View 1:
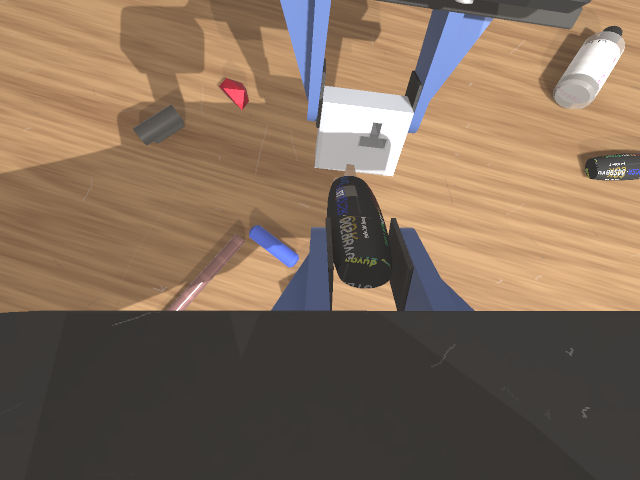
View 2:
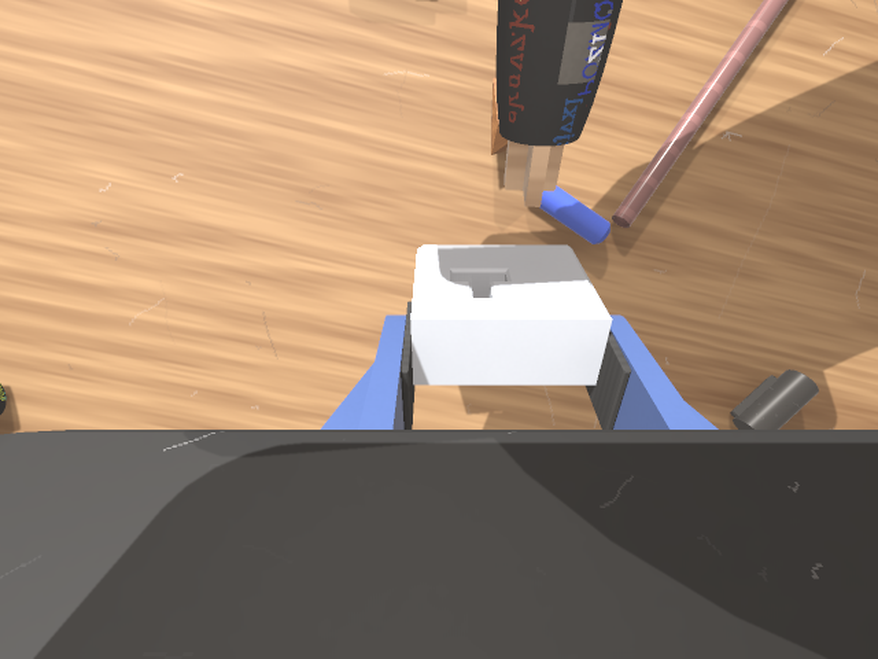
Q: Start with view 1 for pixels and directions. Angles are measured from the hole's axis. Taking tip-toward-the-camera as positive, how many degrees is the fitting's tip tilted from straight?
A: -10 degrees
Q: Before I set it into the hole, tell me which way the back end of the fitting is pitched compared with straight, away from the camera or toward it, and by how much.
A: Toward the camera by 10°
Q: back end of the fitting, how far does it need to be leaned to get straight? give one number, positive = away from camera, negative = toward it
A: +10°
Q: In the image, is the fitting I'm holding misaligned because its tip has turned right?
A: No
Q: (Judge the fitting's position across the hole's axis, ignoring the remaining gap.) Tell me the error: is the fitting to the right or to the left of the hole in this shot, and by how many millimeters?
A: To the left, 12.0 millimeters
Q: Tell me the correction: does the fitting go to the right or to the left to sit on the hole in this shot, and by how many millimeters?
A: To the right, 12.0 millimeters
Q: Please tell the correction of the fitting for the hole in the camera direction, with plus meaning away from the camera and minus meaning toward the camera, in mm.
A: -6.8 mm
